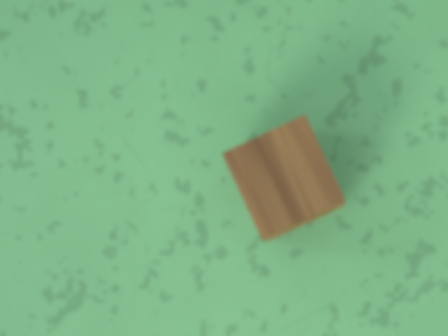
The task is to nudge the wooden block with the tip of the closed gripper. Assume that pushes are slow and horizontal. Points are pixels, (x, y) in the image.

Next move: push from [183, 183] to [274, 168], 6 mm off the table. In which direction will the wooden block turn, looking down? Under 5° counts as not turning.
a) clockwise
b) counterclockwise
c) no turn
a

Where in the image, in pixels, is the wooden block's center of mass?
[286, 181]

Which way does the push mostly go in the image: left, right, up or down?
right
